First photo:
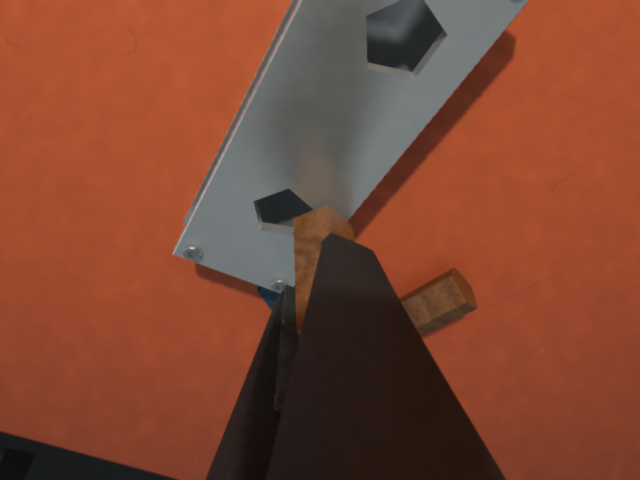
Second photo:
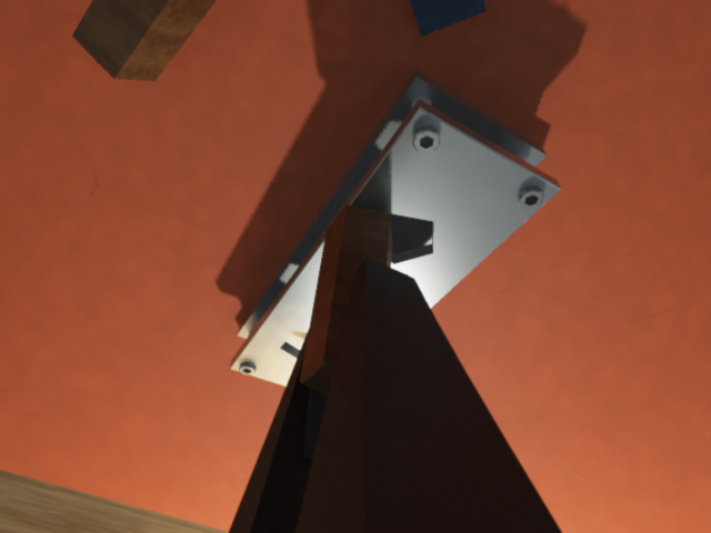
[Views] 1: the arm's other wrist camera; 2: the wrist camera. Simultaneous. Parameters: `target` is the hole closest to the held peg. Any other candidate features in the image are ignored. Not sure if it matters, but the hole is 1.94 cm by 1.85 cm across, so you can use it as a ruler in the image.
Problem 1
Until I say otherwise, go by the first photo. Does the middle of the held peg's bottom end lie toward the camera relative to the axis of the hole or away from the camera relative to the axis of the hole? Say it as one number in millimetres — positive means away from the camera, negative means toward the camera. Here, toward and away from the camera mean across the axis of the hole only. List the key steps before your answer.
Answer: The first photo: tip at (320, 228), hole at (283, 214)
The second photo: tip at (362, 227), hole at (403, 239)
Let g be the gap along the axis, d the offset away from the first photo's camera, and s the offset to the right in the first photo
s ≈ 11.9 mm
In the first photo it looks 3.4 mm out along the axis: 0.65 g + 0.76 d - 0.05 s = 3.4
In the second photo it looks -3.9 mm out along the axis: 0.68 g - 0.73 d - 0.13 s = -3.9
Solving: g = 1.1 mm, d = 4.3 mm
So: 4.3
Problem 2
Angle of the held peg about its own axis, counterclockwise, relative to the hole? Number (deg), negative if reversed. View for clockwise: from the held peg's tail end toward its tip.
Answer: 0
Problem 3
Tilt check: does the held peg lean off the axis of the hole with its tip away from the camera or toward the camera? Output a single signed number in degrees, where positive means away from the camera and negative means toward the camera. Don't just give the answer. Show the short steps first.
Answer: If it were straight, the held peg would be seen about 42° from end-on
It's seen about 36° from end-on
Its tail end leans 42 - 36 = 6° toward the camera, so its tip points away from the camera
So: 6
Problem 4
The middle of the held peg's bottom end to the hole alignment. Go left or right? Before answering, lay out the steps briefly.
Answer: Tip at (320, 228), hole at (283, 214)
Gap along the axis ≈ 1.1 mm
Pushed straight in, it lands at (320, 226)
Its miss has a component of 37.9 px right
Scale that way ≈ 3.18 px/mm
Offset = 37.9 / 3.18 = 11.9 mm
So: Left
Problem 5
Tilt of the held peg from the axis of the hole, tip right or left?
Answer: Left
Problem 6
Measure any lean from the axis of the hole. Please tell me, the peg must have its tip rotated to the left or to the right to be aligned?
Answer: To the right.
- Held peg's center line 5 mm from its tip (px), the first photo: (321, 238)
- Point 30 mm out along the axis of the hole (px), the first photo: (276, 287)
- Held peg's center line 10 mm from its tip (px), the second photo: (358, 255)
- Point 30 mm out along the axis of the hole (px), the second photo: (408, 324)
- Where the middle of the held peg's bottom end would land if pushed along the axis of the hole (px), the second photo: (362, 225)
